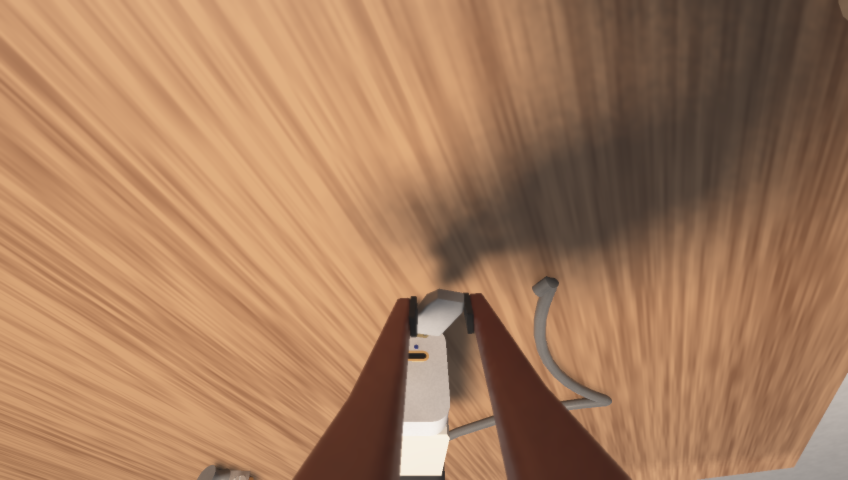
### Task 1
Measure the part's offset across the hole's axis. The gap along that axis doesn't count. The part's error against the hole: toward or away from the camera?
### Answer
Away
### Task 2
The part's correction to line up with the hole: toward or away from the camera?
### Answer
Toward
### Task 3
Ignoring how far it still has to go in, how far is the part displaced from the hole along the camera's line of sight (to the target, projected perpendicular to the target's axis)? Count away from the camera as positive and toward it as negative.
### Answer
+3 mm
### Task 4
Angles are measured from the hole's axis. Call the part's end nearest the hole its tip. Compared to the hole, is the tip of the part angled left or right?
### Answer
Left.
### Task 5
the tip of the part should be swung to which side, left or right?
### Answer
right
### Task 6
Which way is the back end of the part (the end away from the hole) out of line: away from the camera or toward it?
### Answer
Toward it
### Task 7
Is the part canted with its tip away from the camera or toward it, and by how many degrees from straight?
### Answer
Tip away from the camera, 9°
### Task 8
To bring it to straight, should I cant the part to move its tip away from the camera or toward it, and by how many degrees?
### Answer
Tip toward the camera, 9°
